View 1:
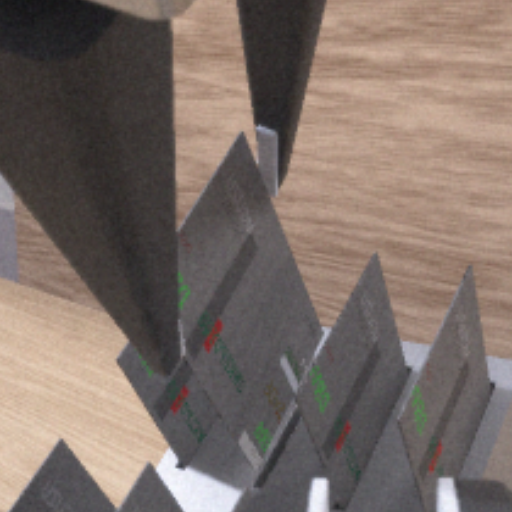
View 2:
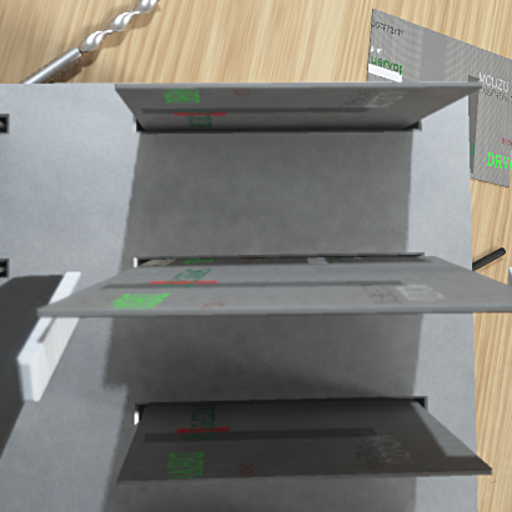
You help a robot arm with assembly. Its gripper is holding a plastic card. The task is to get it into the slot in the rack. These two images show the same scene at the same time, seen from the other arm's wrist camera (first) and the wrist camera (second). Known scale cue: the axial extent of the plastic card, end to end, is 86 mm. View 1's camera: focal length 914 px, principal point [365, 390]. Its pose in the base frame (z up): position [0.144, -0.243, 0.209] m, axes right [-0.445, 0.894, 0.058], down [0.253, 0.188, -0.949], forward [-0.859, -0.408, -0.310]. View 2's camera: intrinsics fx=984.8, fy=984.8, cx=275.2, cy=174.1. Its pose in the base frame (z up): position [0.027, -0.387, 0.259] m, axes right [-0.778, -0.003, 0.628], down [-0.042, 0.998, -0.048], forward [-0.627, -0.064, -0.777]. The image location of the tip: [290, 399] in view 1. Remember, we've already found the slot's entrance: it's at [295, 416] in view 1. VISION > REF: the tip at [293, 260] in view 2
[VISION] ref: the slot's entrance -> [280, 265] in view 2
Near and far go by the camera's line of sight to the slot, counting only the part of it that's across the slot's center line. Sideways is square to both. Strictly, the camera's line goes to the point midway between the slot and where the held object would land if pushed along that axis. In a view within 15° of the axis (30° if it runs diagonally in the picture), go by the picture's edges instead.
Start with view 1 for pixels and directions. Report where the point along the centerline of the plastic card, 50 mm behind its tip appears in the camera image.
[241, 299]
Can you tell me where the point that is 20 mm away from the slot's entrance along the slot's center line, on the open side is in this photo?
[278, 376]
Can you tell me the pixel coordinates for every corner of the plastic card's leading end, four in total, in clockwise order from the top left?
[320, 337], [322, 337], [258, 468], [255, 467]
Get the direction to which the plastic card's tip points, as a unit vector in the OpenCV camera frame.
[0.21, 0.56, 0.80]
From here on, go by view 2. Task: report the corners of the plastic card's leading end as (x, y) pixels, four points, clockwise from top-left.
[160, 259], [427, 256], [428, 260], [160, 264]
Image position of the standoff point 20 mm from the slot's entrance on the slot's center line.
[288, 269]
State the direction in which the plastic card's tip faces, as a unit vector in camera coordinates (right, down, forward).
[0.02, 0.03, 1.00]
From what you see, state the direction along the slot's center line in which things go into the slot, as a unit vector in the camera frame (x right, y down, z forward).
[-0.06, 0.05, 1.00]
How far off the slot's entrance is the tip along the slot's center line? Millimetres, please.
5.6 mm
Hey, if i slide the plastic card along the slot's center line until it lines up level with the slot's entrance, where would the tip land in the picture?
[291, 259]
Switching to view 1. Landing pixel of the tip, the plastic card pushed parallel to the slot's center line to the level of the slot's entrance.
[295, 410]
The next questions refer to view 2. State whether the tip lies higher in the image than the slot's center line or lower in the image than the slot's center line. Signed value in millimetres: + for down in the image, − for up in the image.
-1.2
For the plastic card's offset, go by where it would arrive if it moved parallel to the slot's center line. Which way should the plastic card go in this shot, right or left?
It should go left.
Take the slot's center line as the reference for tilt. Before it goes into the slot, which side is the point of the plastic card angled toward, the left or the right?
It's angled toward the right.
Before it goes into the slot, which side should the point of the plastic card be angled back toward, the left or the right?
It should be angled back toward the left.
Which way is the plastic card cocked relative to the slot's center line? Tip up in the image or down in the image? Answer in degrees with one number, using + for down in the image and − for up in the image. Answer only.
-1
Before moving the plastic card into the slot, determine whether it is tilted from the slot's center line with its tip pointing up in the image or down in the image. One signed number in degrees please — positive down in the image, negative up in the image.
-1
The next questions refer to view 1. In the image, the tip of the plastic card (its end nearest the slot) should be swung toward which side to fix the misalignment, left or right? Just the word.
left
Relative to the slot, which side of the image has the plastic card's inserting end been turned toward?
Right
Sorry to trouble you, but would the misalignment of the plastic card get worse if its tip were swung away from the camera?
Yes
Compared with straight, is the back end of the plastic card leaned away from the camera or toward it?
Toward the camera
